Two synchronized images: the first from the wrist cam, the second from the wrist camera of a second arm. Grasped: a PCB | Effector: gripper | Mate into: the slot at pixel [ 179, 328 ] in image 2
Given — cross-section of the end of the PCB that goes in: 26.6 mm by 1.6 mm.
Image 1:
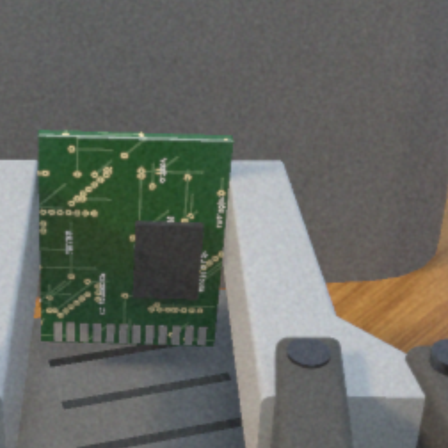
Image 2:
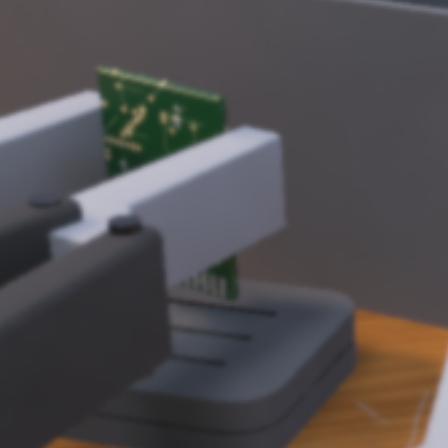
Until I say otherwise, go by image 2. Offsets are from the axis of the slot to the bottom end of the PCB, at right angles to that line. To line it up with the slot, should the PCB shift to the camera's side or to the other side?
the camera's side
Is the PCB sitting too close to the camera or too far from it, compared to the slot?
Too far
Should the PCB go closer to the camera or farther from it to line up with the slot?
Closer
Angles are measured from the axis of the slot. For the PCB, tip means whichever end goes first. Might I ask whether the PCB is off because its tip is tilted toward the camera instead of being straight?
No
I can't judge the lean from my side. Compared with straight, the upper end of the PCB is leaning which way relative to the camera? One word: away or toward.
toward
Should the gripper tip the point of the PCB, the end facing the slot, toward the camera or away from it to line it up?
Toward the camera
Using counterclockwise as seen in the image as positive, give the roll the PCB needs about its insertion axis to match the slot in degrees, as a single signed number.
15
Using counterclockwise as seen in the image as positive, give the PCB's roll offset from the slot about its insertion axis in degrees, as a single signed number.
-15
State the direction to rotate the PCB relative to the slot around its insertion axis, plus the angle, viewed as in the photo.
counterclockwise, 15°
